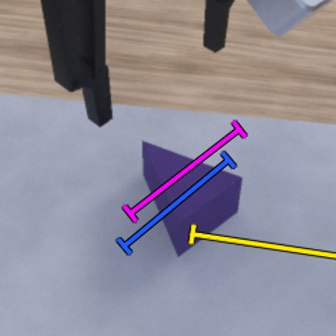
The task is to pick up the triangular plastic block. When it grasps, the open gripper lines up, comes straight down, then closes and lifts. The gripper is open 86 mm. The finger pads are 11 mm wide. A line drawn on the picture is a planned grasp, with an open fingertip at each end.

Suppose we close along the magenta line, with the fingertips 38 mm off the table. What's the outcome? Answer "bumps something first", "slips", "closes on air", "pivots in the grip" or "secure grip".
closes on air
